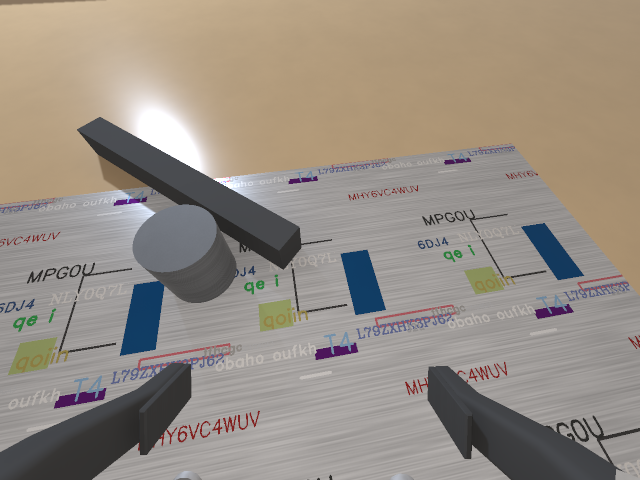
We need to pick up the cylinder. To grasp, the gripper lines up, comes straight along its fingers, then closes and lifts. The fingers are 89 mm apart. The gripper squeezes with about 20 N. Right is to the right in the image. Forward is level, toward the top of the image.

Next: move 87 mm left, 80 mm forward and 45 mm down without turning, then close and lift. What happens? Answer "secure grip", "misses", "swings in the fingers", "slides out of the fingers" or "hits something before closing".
secure grip

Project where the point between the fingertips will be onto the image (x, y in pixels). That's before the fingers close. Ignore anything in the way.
(183, 255)

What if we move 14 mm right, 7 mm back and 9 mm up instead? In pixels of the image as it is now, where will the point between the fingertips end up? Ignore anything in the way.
(350, 402)

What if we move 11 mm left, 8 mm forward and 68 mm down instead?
(294, 379)

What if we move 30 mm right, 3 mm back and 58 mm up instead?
(455, 366)

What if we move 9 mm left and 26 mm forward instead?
(290, 313)

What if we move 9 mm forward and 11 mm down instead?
(310, 361)

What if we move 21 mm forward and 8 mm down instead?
(310, 330)

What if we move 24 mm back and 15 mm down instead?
(309, 455)
